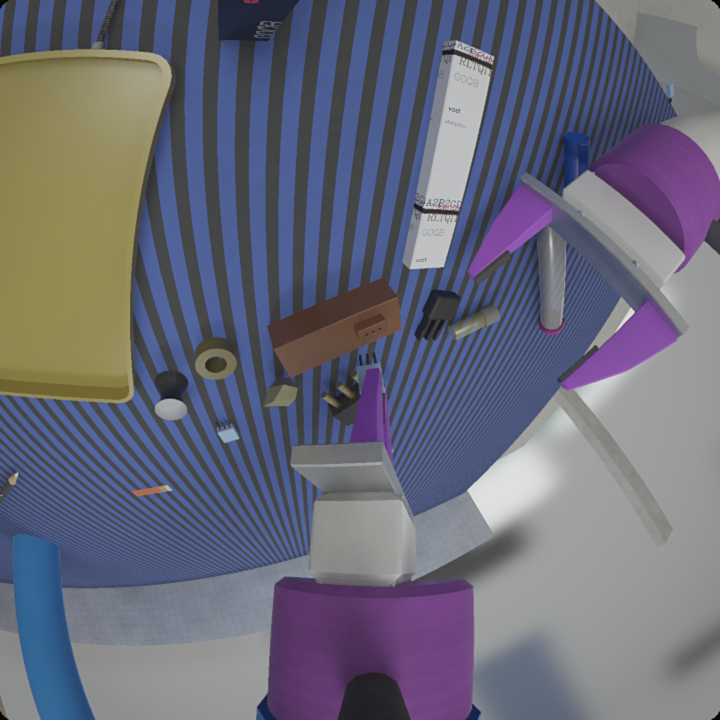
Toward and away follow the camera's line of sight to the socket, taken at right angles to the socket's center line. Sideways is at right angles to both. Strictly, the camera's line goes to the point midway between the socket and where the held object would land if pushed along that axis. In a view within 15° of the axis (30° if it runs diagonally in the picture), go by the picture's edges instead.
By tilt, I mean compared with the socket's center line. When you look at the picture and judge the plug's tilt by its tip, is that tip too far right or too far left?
The tip is too far right.
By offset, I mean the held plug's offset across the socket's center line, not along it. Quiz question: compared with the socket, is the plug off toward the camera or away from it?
Away from it
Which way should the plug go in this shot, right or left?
It should go right.
